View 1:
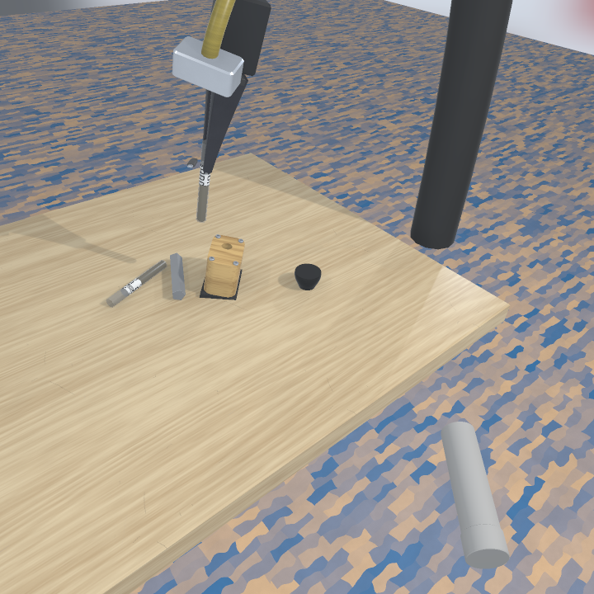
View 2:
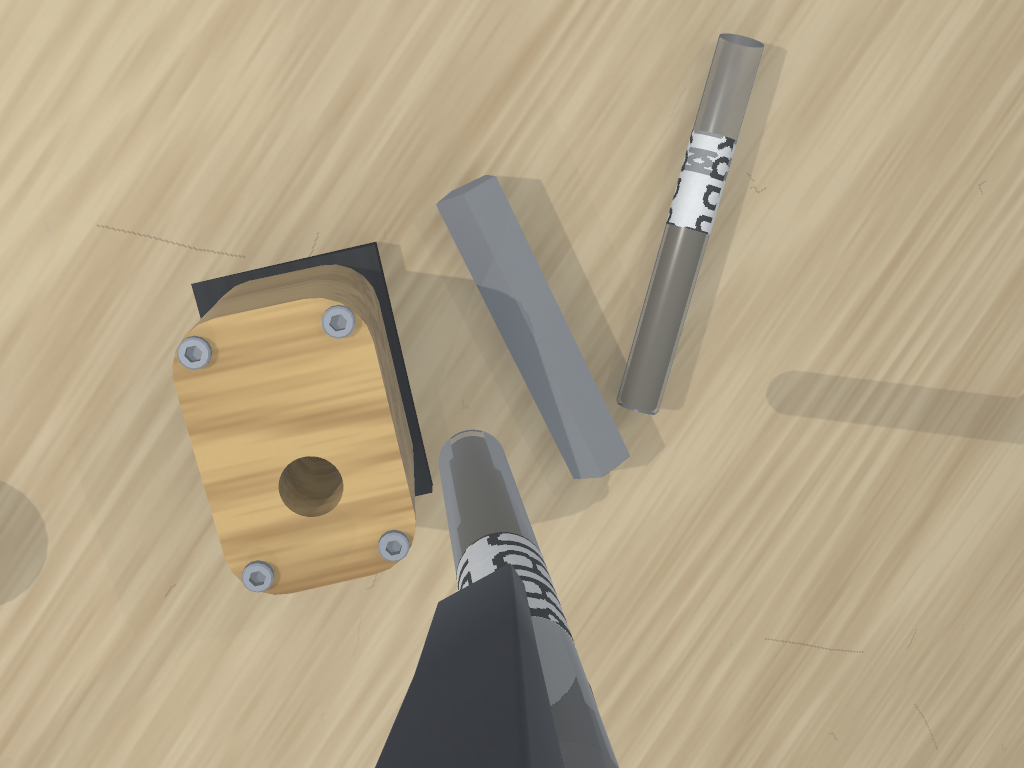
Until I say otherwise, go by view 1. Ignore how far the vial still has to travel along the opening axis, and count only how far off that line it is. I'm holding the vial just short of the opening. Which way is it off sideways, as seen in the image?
Left.
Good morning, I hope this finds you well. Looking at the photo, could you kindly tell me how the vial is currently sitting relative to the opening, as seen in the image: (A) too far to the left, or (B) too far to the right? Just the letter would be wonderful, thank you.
A
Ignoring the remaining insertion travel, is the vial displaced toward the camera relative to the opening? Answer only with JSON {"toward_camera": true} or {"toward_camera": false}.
{"toward_camera": true}
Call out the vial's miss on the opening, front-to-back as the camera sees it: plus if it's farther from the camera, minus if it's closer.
-6.7 mm
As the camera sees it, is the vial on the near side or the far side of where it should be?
the near side
